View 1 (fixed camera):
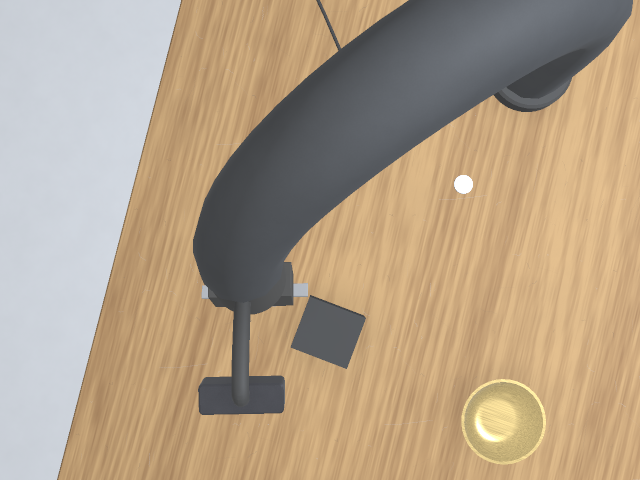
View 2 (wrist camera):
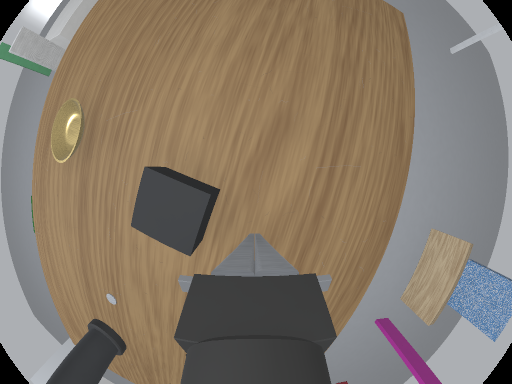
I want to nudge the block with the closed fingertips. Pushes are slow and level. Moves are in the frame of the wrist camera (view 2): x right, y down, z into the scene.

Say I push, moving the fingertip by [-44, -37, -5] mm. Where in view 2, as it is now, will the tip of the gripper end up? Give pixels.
[206, 196]

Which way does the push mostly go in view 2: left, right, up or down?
left

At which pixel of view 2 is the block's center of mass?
[175, 207]

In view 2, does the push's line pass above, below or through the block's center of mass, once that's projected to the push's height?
Above it

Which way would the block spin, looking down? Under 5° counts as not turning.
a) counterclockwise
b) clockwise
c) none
a

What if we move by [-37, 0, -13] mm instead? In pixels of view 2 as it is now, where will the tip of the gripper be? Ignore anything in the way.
[213, 237]
